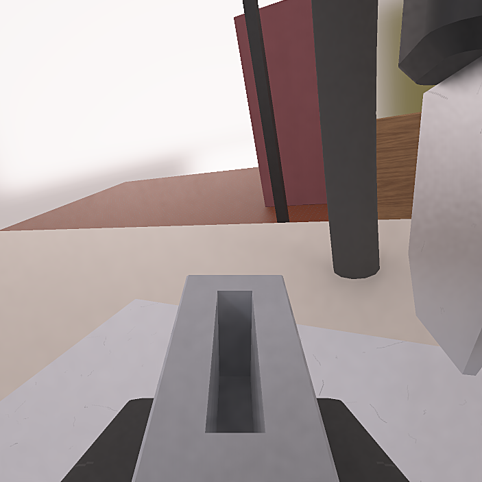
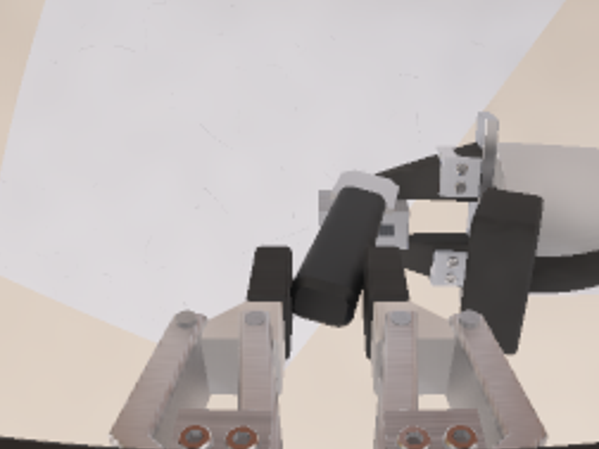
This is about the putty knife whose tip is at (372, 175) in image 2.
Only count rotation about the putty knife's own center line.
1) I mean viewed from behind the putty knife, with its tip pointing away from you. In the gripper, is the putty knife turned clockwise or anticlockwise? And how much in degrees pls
clockwise, 11.1 degrees

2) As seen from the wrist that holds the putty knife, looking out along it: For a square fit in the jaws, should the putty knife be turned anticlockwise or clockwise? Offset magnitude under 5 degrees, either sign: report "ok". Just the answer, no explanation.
anticlockwise

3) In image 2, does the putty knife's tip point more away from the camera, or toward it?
away
